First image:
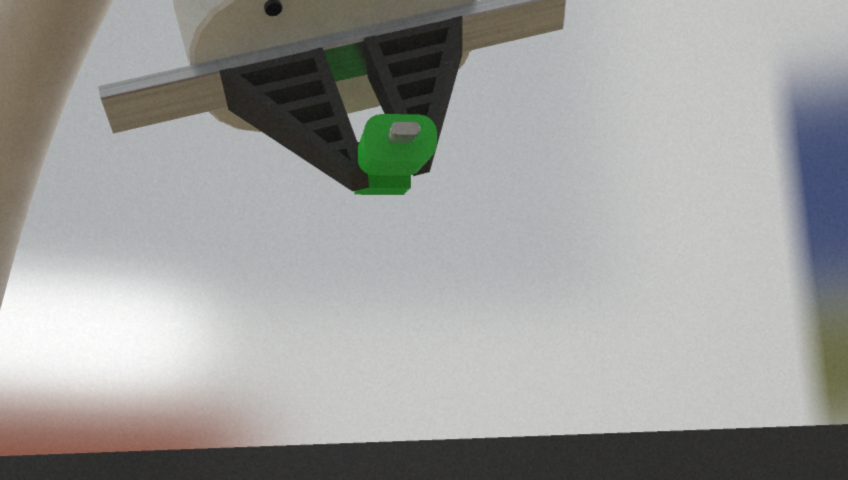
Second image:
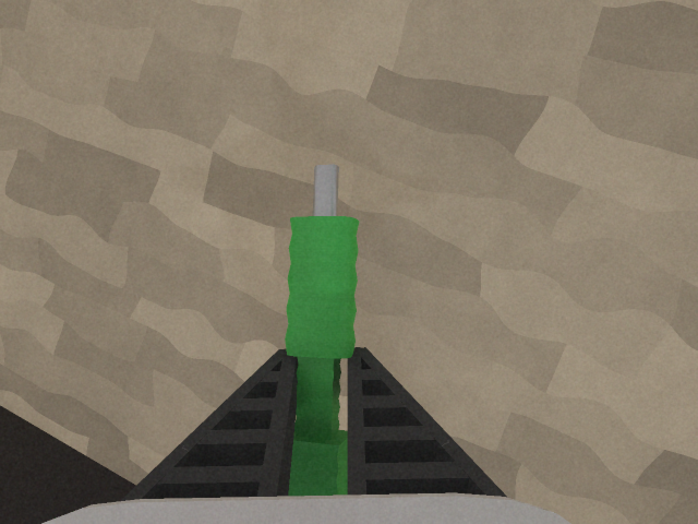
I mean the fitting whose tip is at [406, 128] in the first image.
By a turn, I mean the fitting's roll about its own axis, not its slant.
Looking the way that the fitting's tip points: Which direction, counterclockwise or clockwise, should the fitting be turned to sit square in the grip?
clockwise

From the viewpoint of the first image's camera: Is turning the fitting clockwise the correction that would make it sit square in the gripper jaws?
no

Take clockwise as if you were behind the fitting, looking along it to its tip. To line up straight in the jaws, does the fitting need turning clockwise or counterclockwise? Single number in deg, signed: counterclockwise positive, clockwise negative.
-15

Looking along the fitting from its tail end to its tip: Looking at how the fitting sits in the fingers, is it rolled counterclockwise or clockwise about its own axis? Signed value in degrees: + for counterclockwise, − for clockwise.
15
